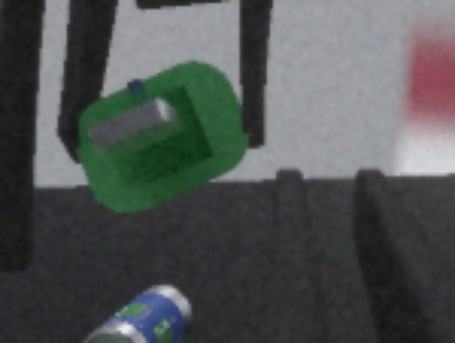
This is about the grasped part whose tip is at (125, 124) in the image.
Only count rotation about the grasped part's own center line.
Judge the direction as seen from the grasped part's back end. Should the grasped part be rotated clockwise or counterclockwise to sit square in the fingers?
counterclockwise
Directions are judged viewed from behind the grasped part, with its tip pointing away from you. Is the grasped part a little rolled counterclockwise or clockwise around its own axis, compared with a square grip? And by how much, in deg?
19° clockwise
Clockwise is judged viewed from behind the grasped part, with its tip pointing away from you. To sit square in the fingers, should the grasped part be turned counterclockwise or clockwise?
counterclockwise
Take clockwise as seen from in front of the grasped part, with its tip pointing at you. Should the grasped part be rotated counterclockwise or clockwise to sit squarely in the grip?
clockwise
